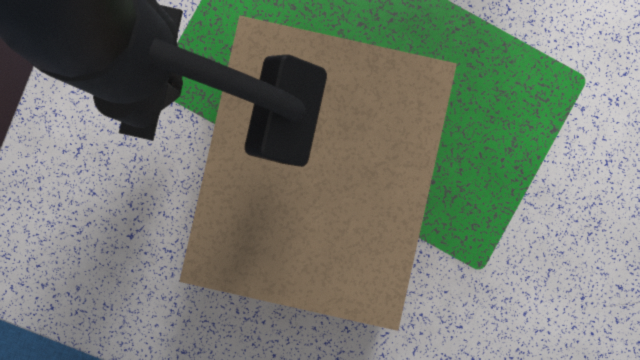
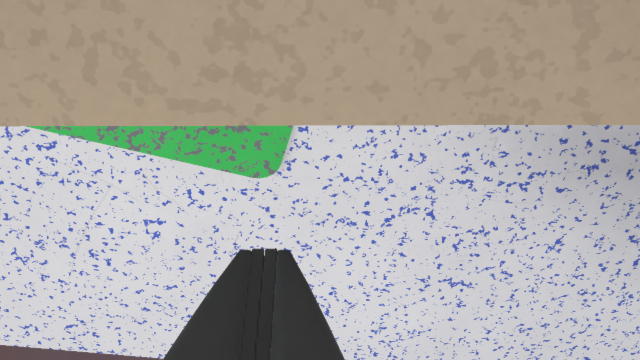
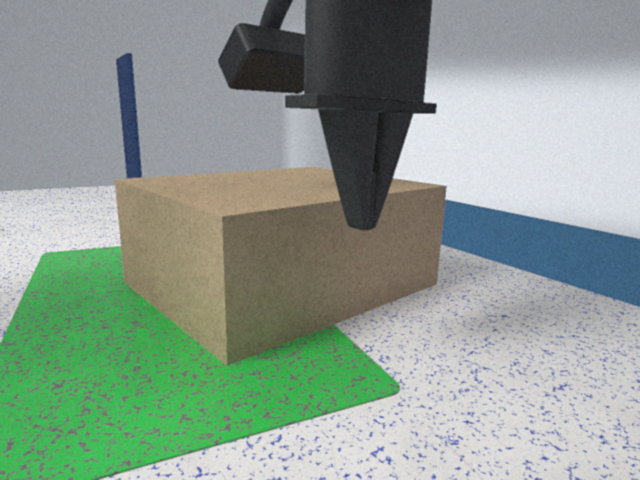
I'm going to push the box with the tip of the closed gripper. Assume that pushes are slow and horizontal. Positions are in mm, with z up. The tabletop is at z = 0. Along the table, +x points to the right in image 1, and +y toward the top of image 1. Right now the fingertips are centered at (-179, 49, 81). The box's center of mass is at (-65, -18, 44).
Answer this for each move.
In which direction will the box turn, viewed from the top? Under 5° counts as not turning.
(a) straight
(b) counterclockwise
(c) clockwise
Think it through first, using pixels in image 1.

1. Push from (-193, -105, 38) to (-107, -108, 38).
Center of mass: (318, 174)
Path: (168, 275) to (269, 279)
Looking along the push, its line passes 91 mm right of the center of mass.
Pushing on the right turns it counterclockwise.
Answer: b
